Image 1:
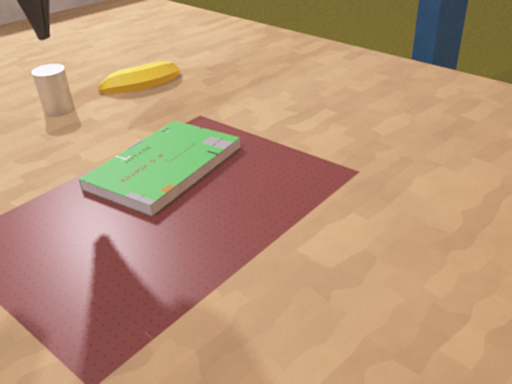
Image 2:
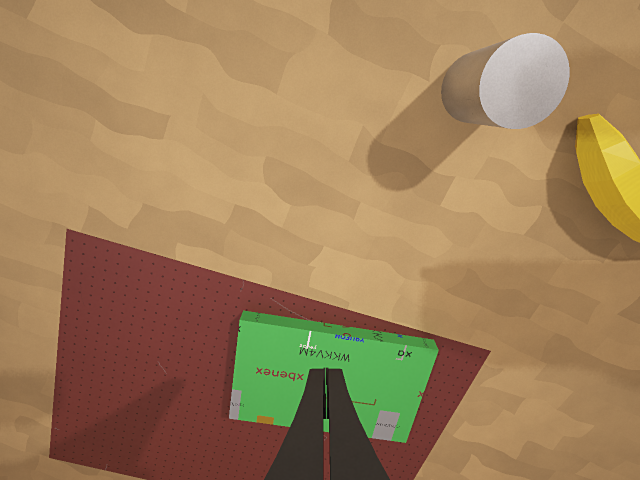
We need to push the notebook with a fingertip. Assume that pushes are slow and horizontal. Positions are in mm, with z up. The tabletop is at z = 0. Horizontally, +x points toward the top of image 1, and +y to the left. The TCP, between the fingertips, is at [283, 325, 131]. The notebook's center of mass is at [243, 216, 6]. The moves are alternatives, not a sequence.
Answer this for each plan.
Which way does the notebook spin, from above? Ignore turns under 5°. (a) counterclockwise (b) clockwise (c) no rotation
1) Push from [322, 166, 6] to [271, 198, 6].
c
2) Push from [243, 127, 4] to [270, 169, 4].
a
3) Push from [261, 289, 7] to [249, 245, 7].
c
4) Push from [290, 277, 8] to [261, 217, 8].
b
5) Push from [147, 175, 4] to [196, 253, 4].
b
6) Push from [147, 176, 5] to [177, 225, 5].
b
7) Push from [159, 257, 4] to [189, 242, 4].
c
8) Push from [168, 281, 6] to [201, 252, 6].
c
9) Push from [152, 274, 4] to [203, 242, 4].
c
